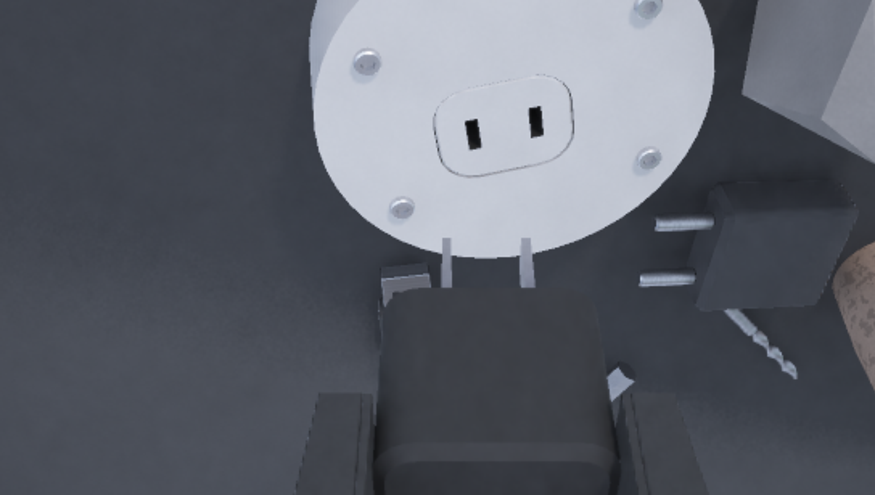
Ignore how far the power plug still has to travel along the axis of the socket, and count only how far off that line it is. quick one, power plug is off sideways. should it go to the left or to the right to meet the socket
to the right
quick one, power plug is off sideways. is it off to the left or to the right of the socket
to the left
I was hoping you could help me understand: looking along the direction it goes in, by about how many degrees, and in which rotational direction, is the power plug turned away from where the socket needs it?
8° clockwise
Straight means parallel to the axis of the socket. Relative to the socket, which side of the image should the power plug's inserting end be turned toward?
Left
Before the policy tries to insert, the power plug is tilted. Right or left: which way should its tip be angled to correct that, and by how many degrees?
Left, 7 degrees
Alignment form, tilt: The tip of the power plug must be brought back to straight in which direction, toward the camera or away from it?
The tip must be brought back 4° toward the camera.
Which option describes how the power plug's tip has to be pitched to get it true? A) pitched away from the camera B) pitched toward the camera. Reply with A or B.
B
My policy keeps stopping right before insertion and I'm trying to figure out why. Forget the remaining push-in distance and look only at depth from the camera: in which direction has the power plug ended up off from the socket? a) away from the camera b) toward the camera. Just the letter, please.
b
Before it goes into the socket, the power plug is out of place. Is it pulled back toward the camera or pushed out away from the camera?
Pulled back
